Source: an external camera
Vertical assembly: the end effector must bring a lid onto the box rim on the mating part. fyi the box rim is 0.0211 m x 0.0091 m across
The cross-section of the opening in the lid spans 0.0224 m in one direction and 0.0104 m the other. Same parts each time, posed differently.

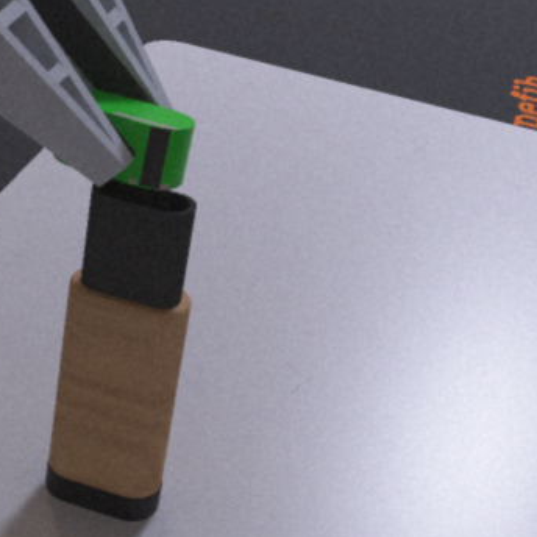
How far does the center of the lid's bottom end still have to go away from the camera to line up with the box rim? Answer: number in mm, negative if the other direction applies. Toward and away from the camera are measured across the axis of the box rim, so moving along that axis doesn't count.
-2.8

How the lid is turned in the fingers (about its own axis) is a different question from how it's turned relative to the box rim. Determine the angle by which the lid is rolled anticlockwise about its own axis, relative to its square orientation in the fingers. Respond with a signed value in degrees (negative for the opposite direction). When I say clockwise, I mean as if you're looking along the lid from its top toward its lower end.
-0.1

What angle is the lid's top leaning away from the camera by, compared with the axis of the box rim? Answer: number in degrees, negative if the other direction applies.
9.7

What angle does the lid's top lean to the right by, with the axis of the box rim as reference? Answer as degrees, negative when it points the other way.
3.4
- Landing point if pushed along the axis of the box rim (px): (115, 184)

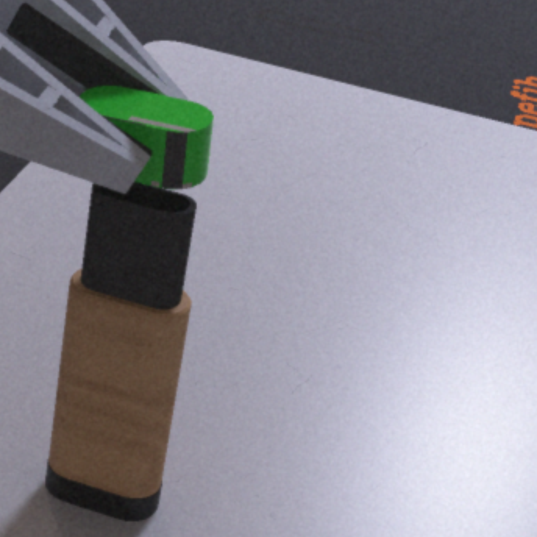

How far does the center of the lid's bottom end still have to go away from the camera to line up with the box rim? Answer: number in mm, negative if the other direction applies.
-1.9

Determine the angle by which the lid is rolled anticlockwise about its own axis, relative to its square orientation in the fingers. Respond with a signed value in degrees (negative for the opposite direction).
-0.6

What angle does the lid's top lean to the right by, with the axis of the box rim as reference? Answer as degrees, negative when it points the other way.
-2.8
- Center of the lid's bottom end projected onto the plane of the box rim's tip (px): (137, 189)

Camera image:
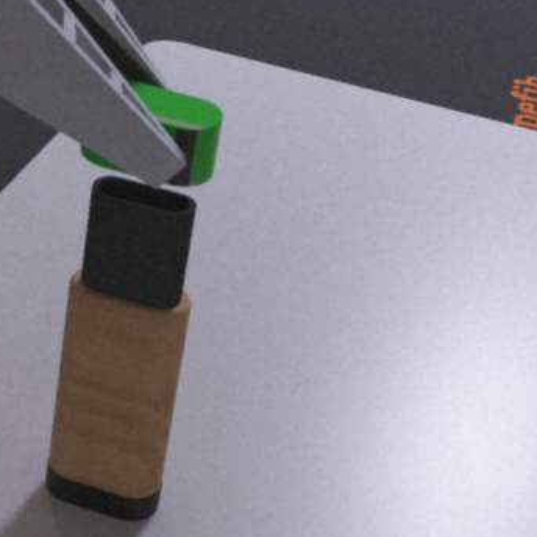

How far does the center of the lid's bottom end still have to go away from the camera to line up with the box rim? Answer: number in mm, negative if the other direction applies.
-0.2

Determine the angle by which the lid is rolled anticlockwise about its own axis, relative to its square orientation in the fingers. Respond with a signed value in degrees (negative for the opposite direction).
-21.7

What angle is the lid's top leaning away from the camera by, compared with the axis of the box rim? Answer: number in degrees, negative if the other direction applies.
-0.6

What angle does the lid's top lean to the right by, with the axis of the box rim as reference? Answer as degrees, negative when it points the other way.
-0.2
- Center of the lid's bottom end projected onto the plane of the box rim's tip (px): (142, 194)

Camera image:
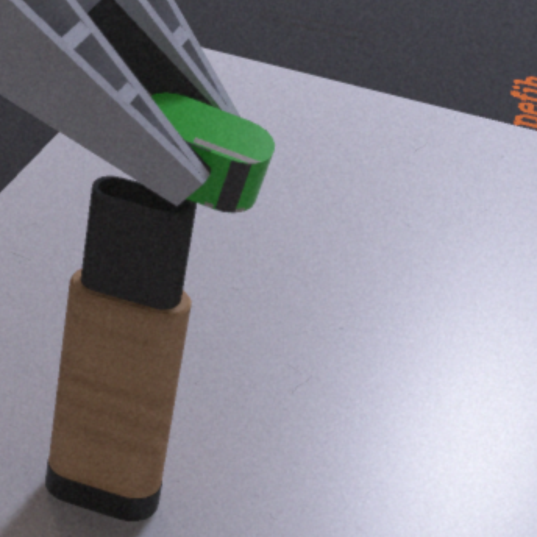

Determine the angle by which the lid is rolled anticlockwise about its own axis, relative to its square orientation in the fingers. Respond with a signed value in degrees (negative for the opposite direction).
3.9

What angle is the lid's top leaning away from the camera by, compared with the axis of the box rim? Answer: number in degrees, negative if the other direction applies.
-8.8

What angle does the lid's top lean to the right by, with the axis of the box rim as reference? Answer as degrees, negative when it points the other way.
7.1
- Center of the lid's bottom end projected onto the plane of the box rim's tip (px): (188, 200)

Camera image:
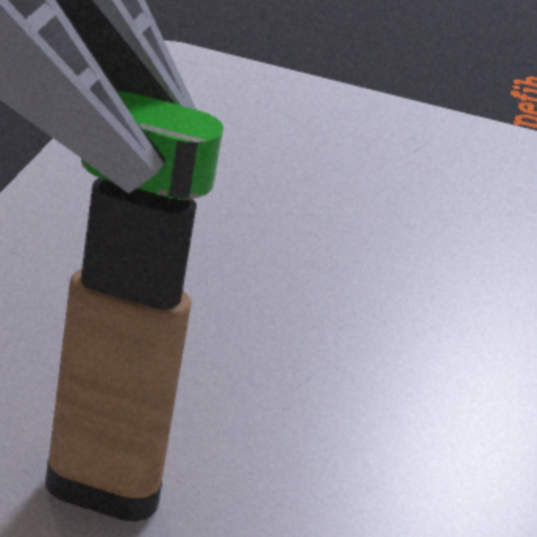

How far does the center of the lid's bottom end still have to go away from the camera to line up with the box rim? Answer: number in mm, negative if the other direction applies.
0.0

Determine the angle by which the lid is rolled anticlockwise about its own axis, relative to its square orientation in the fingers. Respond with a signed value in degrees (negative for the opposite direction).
0.0

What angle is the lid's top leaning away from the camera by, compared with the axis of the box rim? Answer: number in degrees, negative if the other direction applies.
0.0

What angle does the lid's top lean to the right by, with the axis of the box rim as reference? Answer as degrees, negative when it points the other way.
0.0
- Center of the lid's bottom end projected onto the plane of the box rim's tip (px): (144, 194)

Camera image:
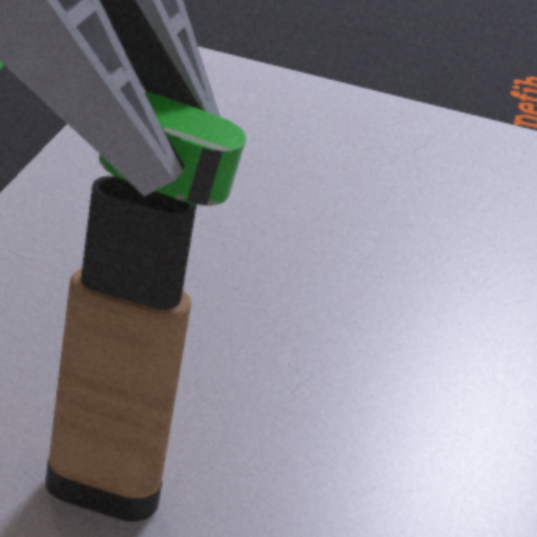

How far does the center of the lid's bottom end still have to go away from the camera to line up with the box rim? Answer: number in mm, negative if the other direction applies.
0.7

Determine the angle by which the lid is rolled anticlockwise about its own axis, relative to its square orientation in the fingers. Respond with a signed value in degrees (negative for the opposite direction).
3.7

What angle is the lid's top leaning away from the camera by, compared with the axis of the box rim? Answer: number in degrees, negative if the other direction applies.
-0.9

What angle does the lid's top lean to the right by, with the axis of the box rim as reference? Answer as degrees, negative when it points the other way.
6.1
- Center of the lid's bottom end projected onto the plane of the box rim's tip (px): (160, 199)

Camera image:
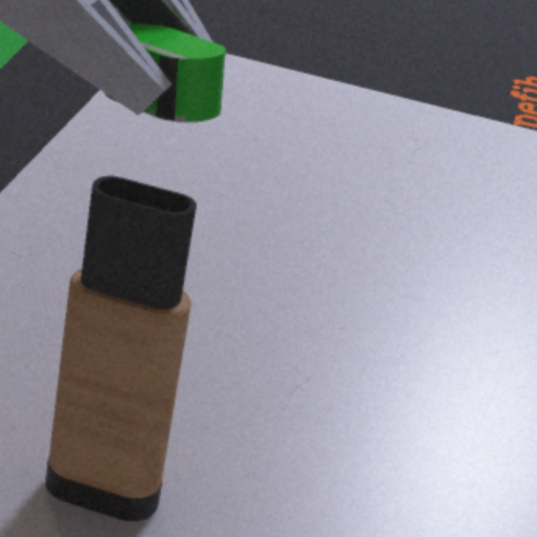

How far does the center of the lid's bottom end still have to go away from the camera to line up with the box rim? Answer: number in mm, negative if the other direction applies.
-6.3

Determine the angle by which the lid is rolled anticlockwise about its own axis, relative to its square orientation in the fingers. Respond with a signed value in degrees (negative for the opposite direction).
-31.4

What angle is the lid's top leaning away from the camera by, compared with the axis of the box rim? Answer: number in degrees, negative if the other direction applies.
7.9

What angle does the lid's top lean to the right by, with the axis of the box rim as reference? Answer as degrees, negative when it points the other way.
-4.7
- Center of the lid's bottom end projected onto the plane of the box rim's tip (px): (150, 180)

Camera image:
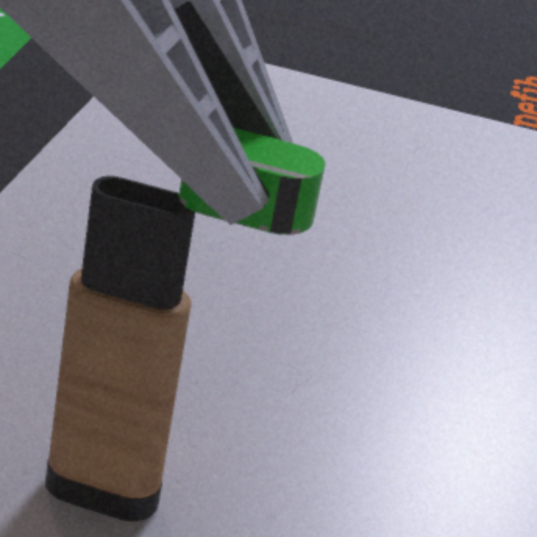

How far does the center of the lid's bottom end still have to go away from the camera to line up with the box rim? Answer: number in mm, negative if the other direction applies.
4.0

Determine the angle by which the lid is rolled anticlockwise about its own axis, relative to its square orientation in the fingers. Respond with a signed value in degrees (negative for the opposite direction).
-0.2

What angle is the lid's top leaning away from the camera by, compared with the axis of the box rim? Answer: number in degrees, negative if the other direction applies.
0.1

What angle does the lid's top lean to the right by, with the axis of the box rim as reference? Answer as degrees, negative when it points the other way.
0.0
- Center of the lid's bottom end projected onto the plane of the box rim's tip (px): (243, 220)
